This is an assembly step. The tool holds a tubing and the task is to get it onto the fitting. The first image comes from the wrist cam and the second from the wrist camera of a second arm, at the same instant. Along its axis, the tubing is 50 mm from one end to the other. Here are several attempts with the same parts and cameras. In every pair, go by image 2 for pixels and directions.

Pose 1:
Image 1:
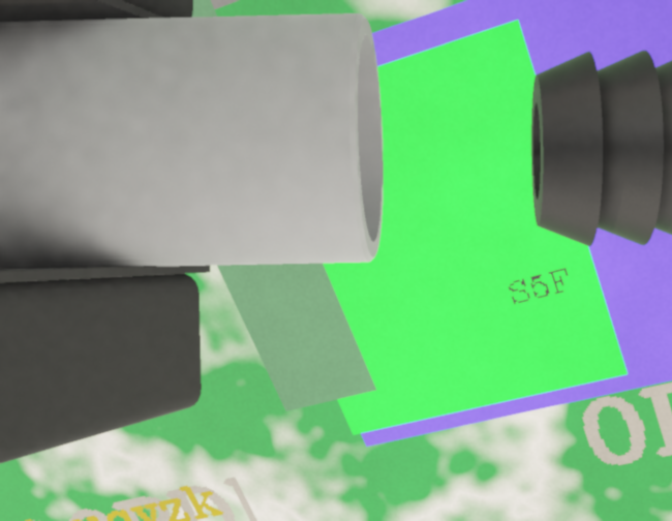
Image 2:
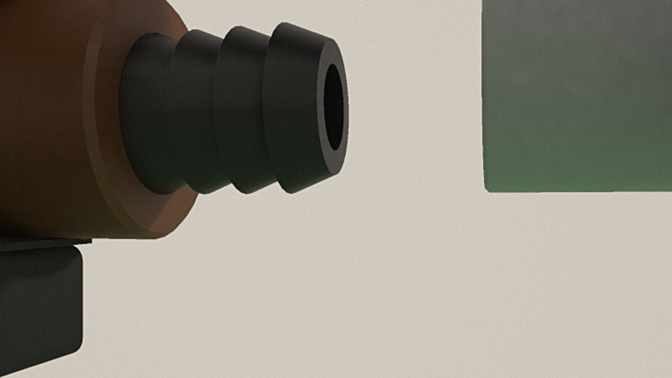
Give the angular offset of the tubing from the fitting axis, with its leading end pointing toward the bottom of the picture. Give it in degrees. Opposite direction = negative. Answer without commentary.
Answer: 0.0
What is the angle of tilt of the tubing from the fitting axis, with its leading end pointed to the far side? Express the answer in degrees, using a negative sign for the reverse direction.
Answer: 0.0
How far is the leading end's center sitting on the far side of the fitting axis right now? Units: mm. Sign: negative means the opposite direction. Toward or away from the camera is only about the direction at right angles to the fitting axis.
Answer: -1
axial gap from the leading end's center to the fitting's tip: 11 mm

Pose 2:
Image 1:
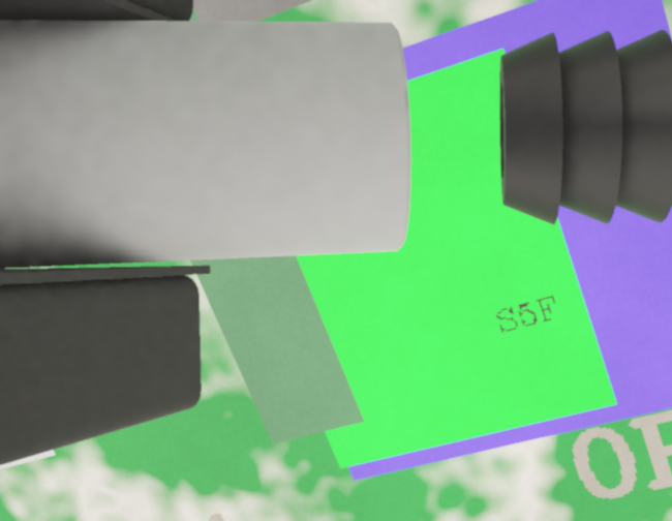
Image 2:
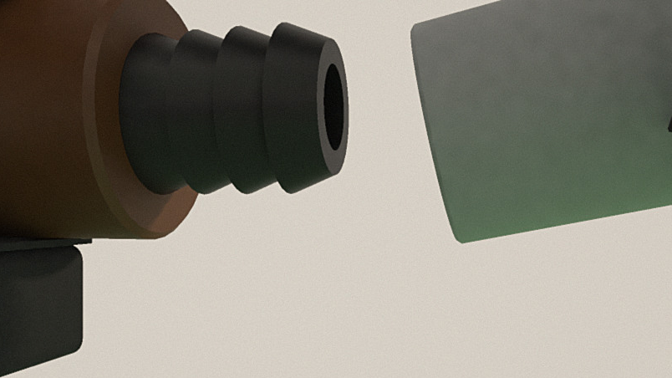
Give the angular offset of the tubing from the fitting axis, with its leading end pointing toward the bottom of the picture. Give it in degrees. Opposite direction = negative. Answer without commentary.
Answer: 11.4
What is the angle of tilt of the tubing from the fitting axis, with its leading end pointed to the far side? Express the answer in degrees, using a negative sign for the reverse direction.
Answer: -2.1
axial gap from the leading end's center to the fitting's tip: 8 mm
